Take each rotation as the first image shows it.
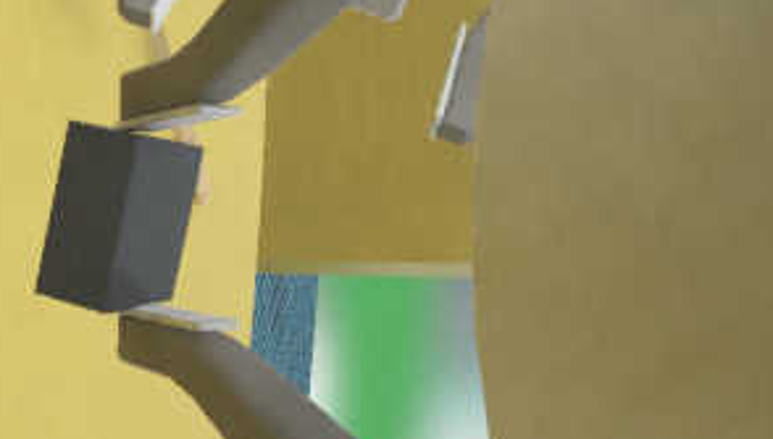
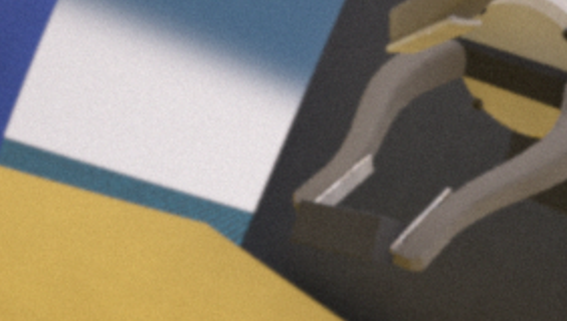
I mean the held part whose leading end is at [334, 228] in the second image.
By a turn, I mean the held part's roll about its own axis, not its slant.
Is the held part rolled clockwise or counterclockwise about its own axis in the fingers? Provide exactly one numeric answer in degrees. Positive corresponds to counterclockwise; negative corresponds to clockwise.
-12.5
